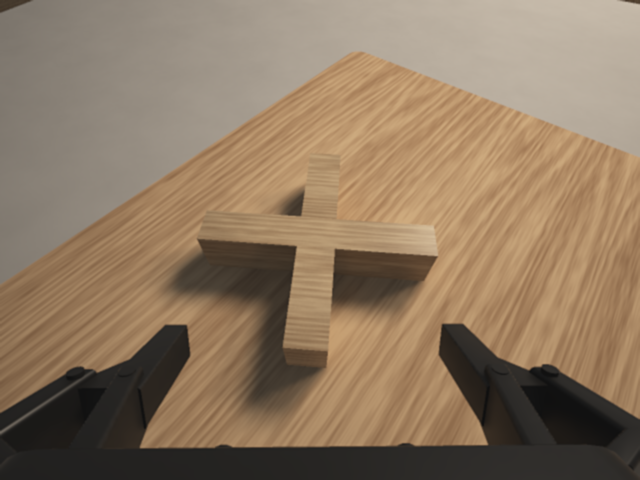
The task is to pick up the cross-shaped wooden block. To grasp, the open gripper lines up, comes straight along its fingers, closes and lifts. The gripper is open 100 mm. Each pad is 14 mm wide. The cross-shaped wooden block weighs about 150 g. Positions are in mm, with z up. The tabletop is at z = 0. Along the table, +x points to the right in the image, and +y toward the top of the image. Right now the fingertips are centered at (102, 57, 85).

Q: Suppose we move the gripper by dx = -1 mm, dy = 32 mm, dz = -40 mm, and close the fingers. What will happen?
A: The fingers miss it, and close on air.

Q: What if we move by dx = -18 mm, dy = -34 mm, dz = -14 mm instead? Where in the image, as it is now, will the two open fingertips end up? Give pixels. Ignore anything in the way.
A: (131, 443) and (398, 441)

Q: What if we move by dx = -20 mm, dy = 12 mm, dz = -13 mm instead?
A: (158, 323) and (380, 323)

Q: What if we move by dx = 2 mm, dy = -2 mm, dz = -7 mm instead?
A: (199, 351) and (441, 350)

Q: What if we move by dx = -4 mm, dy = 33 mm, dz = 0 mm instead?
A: (196, 268) and (416, 267)
